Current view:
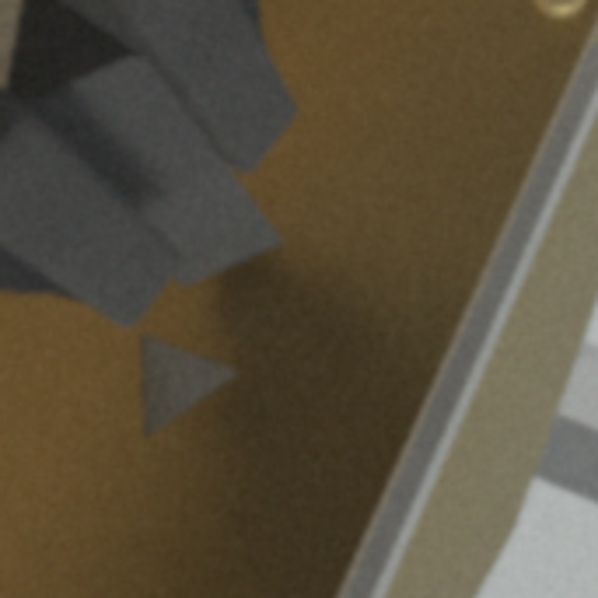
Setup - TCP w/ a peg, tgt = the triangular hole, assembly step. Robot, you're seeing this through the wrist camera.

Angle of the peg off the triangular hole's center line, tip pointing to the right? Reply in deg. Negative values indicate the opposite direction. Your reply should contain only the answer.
1
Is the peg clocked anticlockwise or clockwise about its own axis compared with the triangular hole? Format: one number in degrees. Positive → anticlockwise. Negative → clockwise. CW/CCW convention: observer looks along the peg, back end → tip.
-12
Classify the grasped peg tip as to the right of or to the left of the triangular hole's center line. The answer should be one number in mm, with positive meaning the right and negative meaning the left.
5.4
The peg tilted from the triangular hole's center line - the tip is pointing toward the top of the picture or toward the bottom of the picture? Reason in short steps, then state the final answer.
Tip at [223, 238]
50 mm back along its center line: [80, 78]
If it were straight, that would be at [95, 43]
The difference has a component of 35.3 px toward the bottom of the picture
At about 11.96 px/mm, that's 35.3 / 11.96 = 3.0 mm
Its back end leans asin(3.0 / 50) = 3° that way, so its tip points toward the top of the picture
Answer: Up
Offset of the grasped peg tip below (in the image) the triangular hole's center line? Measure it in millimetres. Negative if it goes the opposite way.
-14.0
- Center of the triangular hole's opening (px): [174, 380]
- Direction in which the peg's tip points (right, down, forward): [0.00, 0.28, 0.96]
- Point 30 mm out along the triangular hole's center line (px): [98, 307]
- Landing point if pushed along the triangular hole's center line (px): [234, 255]
